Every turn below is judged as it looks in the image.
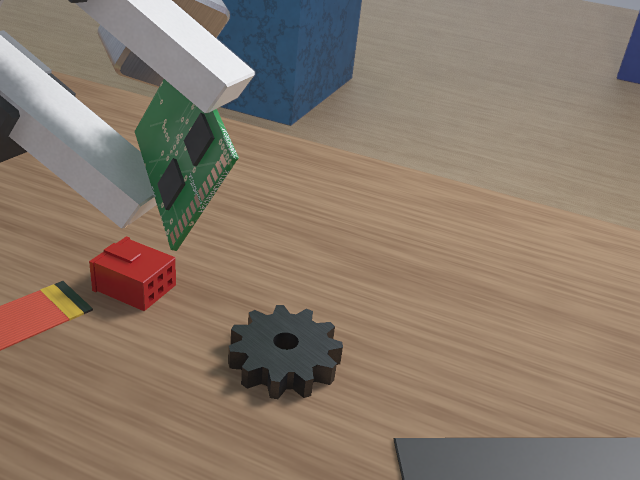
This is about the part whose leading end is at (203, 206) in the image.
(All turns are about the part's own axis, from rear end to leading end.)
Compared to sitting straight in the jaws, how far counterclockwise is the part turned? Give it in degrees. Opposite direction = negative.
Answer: 5
